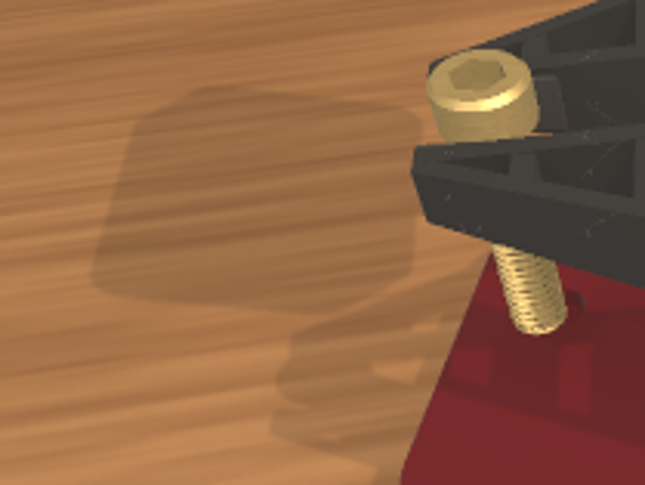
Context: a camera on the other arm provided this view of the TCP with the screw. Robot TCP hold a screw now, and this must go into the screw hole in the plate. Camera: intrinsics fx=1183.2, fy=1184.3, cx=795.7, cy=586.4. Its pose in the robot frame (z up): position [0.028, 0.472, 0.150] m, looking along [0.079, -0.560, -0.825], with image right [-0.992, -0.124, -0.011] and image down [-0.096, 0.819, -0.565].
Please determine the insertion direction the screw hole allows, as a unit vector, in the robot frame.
[0.00, 0.00, -1.00]
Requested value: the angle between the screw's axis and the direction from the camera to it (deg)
49°
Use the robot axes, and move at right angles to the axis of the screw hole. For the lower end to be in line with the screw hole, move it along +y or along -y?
-y
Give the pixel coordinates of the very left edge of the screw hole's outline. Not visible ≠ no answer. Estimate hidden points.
(529, 312)
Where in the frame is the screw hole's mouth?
(557, 307)
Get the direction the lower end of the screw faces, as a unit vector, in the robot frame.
[-0.01, 0.00, -1.00]
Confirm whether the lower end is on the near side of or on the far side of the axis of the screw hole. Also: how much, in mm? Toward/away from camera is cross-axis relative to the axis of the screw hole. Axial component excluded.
near side, 7 mm
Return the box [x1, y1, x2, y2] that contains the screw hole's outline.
[529, 288, 585, 326]
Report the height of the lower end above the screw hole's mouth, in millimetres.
5 mm
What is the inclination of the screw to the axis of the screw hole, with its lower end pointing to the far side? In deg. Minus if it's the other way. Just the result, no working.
0
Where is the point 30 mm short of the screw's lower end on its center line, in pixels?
(492, 134)
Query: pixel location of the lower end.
(540, 317)
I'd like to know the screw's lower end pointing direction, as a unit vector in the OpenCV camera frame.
[0.02, 0.57, 0.82]
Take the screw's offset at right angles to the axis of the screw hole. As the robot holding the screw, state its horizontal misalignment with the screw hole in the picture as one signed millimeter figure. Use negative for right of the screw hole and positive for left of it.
+3 mm
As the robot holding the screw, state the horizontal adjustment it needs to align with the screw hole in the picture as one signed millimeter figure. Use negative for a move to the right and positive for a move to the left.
-3 mm
